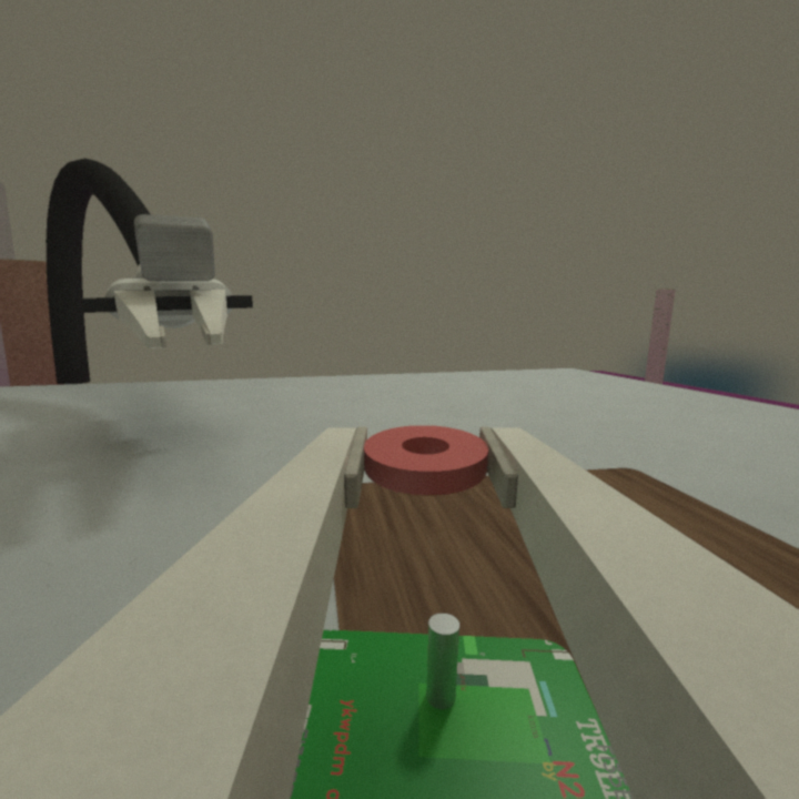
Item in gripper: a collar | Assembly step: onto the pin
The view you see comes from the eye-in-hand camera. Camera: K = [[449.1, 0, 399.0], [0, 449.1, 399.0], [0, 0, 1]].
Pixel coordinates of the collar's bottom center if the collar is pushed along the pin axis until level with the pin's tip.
[420, 618]
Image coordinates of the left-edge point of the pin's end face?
[428, 622]
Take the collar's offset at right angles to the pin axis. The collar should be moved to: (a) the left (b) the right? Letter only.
b
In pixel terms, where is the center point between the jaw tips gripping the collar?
[423, 439]
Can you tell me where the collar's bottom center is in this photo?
[425, 467]
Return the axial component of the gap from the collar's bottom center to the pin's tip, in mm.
36.7
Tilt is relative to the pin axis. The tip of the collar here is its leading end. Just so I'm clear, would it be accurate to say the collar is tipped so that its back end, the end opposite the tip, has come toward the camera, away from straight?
Yes
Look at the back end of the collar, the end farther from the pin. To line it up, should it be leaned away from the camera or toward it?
Away
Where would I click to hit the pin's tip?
[444, 623]
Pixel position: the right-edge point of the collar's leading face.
[486, 470]
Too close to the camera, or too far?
Too far.
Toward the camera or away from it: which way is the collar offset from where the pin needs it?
Away
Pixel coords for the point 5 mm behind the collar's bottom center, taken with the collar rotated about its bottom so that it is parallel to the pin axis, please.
[425, 445]
